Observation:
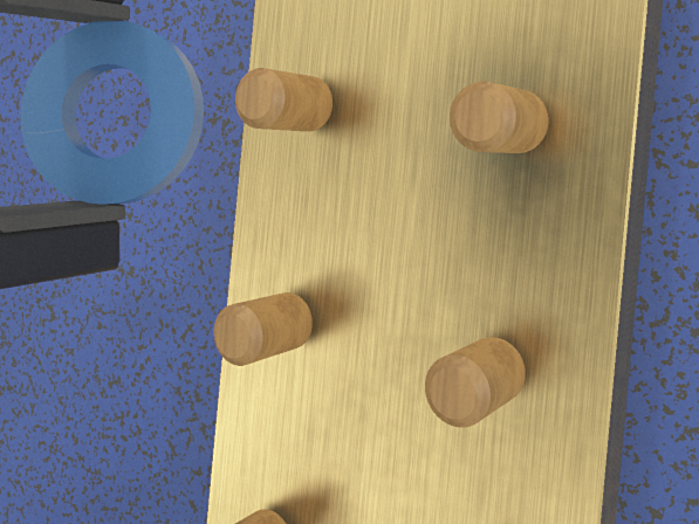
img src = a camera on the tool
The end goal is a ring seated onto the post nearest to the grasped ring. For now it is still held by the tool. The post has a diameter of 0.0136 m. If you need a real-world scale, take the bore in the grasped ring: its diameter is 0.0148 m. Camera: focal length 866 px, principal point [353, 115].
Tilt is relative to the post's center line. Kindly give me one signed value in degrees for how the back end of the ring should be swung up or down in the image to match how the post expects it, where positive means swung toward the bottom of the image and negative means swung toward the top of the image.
+5°

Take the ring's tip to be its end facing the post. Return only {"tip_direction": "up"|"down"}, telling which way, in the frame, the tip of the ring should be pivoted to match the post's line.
{"tip_direction": "up"}

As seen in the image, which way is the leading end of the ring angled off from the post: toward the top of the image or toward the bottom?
bottom

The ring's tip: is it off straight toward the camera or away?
Away, by 20°.

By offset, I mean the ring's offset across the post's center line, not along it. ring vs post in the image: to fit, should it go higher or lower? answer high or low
high

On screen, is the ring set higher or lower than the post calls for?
lower

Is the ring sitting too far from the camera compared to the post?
No

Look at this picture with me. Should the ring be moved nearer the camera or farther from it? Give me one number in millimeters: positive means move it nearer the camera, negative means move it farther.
-12.6 mm
